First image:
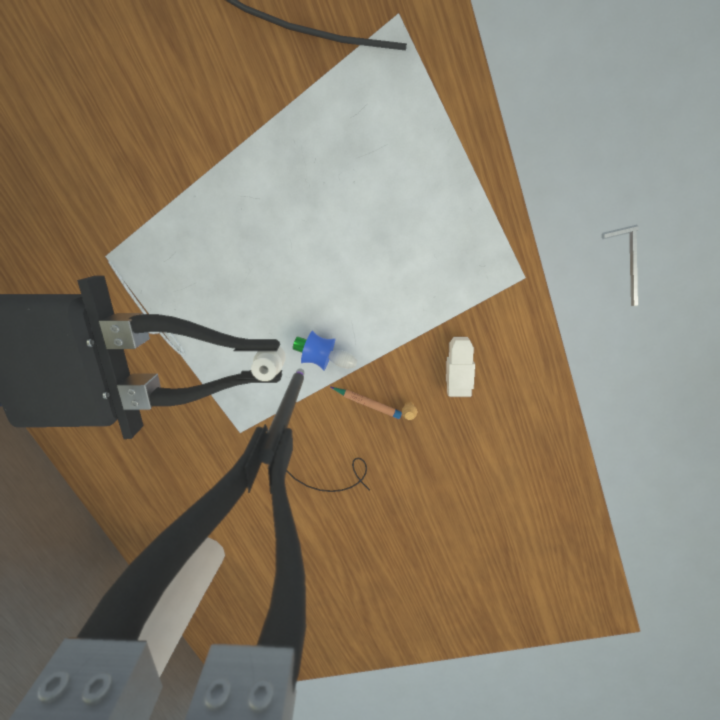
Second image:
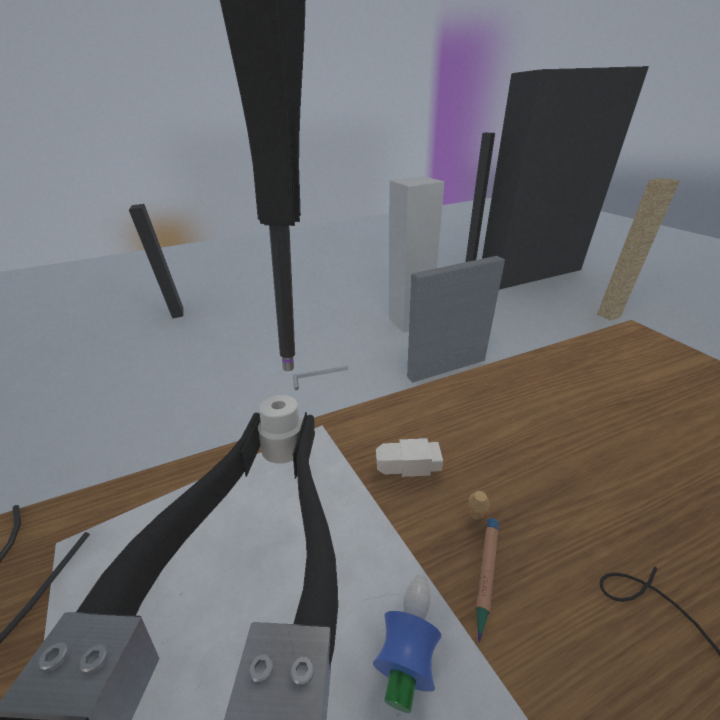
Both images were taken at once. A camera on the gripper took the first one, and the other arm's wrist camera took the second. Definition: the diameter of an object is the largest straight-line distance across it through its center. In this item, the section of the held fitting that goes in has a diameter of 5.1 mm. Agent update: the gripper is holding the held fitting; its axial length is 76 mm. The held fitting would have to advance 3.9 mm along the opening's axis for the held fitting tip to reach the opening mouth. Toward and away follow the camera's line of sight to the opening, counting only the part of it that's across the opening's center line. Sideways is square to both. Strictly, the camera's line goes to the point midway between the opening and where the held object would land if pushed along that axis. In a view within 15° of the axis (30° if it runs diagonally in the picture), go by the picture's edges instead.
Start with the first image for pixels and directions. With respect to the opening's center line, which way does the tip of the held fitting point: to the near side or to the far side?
Near side

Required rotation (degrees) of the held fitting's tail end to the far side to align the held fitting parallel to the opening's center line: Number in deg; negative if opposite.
-3

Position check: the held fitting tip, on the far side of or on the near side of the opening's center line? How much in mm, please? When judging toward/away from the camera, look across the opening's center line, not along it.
10 mm to the near side

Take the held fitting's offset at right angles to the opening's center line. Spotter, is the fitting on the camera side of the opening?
Yes
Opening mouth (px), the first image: [263, 369]
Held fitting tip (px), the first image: [300, 371]
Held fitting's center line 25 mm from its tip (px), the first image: [292, 392]
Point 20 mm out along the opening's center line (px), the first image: [255, 384]
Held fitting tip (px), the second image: [288, 368]
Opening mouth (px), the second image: [278, 405]
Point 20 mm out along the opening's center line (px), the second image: [273, 360]
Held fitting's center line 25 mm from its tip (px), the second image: [285, 317]
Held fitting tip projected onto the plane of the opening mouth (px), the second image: [289, 376]
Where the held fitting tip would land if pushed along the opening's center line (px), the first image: [301, 369]

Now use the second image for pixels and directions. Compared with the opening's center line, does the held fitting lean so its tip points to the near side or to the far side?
Far side

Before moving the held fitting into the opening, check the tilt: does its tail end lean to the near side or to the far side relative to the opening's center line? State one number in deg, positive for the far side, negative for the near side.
-2
